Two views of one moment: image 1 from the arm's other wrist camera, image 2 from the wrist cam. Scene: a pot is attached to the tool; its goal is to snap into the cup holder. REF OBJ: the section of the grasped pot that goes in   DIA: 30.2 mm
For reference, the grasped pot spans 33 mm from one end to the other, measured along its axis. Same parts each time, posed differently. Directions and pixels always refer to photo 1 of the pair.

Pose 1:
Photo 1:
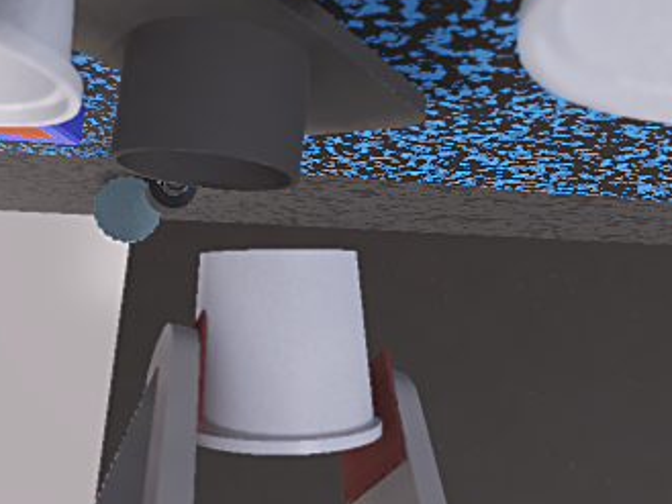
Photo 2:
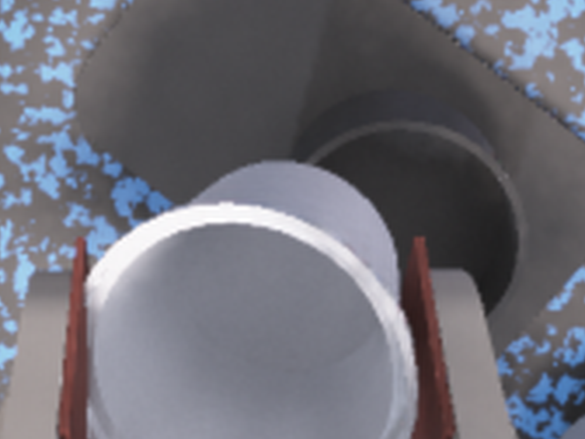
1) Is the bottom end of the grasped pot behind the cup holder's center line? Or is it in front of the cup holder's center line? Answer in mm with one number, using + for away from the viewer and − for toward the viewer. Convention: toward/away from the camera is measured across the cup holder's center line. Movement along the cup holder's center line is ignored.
4
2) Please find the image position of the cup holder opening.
[205, 172]

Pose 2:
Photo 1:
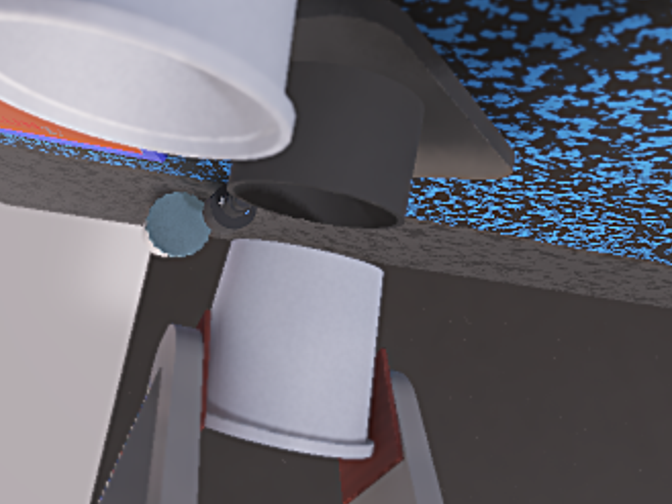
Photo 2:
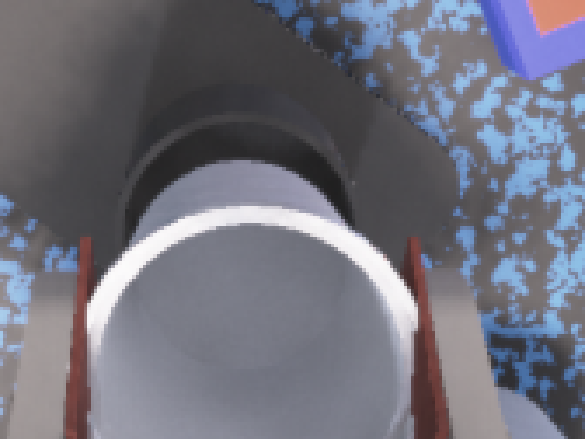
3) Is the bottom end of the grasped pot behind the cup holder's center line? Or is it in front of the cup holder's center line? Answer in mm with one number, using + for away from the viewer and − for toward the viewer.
-1
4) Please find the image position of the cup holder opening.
[314, 207]

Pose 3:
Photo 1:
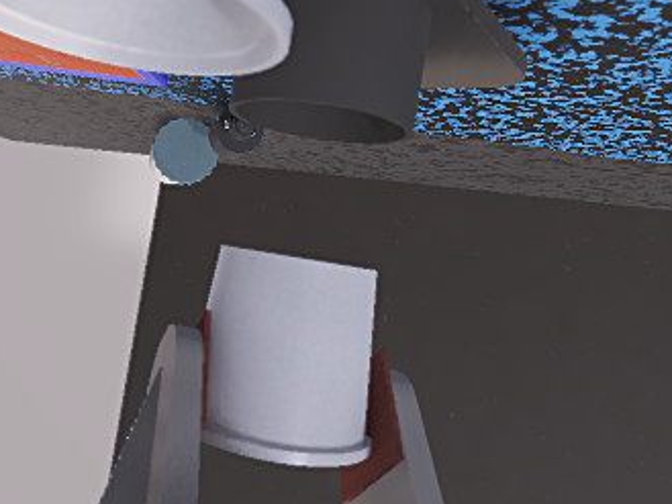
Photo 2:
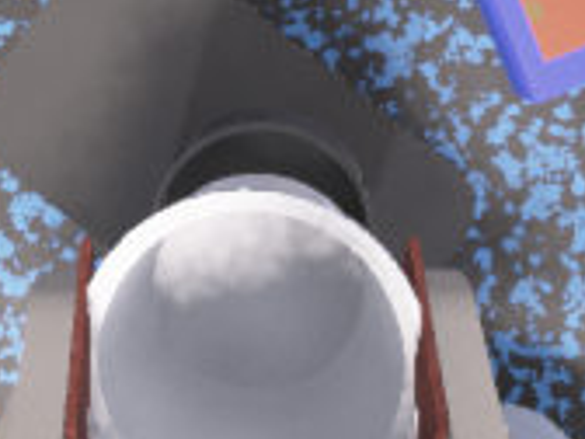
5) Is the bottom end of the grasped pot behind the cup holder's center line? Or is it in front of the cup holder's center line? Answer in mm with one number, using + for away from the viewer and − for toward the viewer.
-1
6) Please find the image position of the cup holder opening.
[319, 123]

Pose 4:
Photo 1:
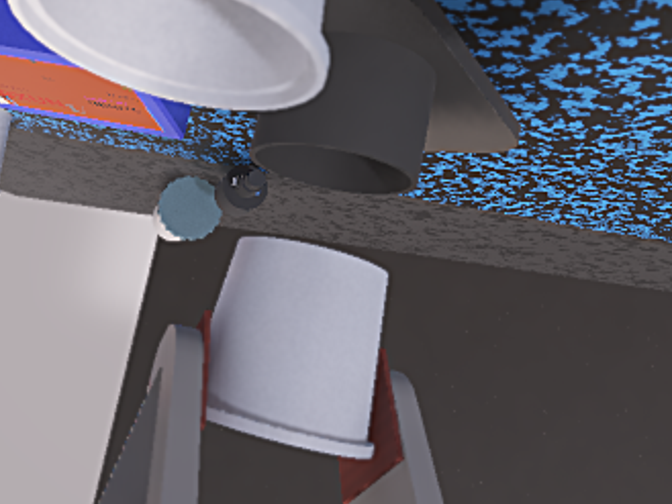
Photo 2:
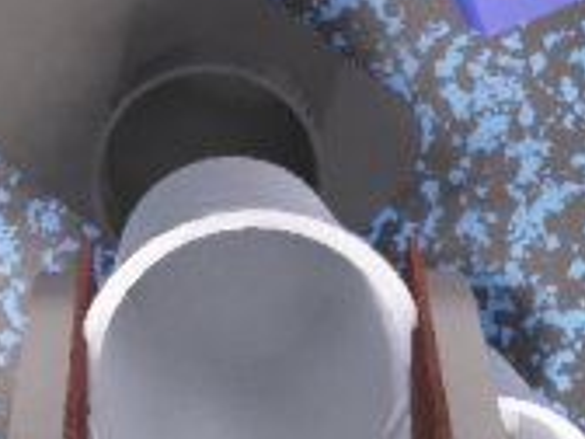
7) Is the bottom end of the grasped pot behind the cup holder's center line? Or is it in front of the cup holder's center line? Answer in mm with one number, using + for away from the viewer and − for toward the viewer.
-7
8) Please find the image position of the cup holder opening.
[331, 171]
